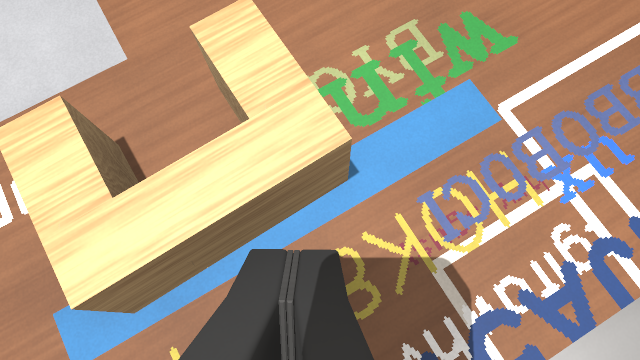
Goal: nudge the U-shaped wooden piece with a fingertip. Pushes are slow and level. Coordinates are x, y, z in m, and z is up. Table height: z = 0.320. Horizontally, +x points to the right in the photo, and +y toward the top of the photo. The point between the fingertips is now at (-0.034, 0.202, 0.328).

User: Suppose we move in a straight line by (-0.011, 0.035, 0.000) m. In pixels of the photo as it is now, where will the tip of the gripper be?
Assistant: (259, 158)

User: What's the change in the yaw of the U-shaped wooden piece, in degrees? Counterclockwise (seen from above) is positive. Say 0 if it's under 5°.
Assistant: 30
